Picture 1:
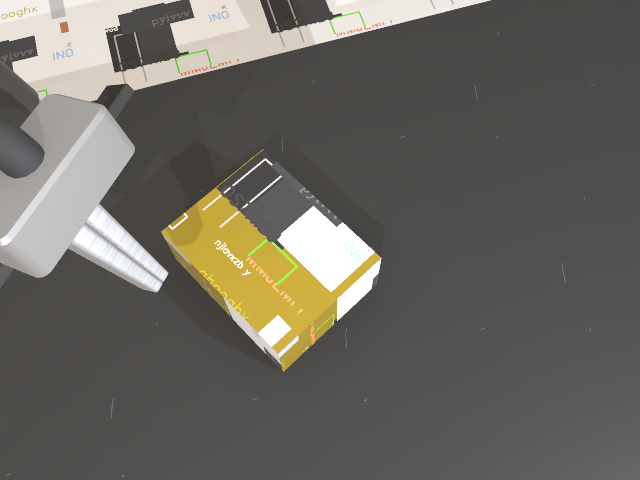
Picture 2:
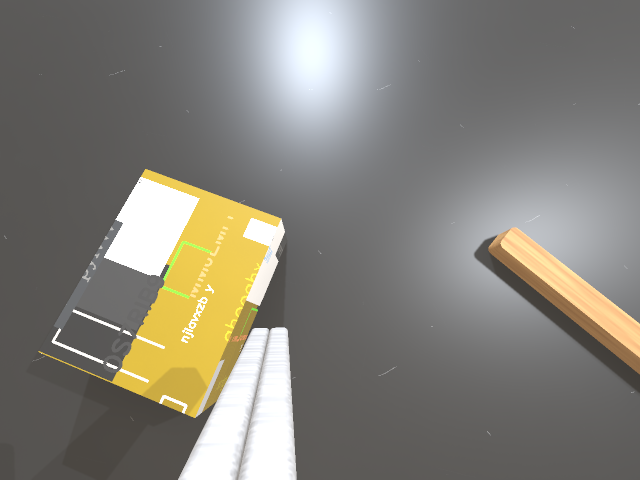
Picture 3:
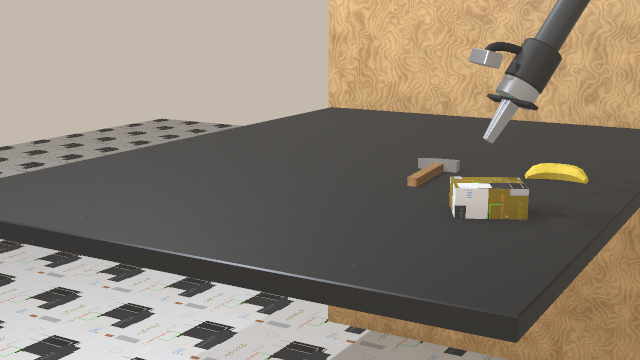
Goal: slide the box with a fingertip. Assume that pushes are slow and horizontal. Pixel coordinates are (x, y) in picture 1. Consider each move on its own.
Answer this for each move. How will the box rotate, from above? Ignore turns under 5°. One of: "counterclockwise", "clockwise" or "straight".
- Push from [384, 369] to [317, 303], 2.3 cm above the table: straight
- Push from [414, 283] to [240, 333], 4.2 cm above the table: clockwise
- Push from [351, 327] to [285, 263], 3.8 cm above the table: straight
